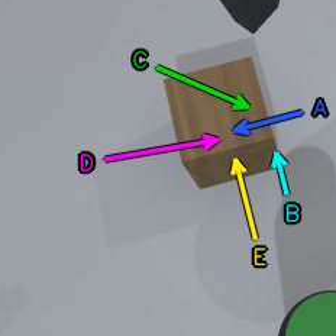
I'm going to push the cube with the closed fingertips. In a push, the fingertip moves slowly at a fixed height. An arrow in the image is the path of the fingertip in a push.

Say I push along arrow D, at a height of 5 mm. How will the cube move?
It slides along with almost no turn.

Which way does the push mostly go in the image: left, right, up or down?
right
